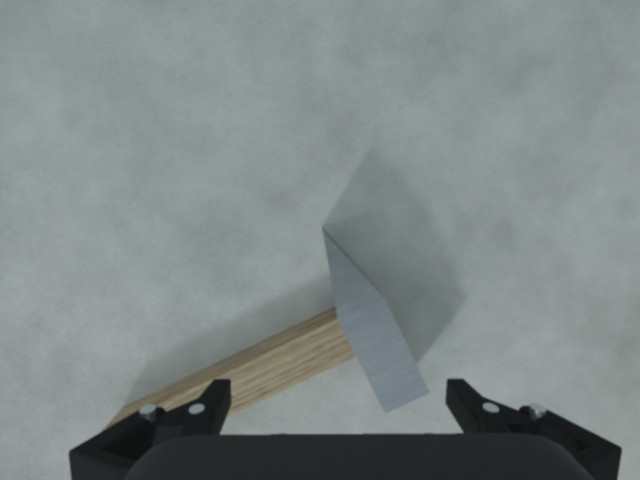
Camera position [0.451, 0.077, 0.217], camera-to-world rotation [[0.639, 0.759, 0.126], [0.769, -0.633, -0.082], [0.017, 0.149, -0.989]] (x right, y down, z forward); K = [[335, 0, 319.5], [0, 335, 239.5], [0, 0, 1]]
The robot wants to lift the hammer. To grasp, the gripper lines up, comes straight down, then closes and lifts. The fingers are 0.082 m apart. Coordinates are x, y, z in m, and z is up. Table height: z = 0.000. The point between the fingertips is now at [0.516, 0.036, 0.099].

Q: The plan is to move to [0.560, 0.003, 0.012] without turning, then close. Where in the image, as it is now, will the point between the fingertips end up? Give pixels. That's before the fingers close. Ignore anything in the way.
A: [332, 388]

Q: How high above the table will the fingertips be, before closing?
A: 0.012 m

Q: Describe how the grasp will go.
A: A finger hits the hammer on the way in.
